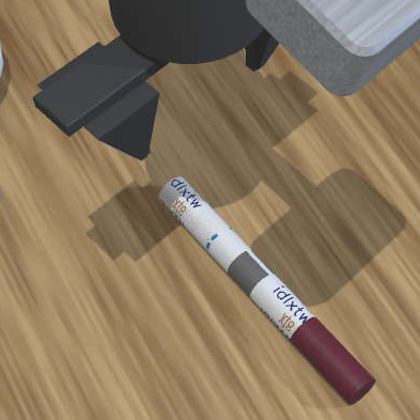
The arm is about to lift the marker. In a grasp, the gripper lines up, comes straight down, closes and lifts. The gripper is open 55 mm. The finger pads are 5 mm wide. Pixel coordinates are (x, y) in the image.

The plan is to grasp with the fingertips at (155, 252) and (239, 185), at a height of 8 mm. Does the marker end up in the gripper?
Yes
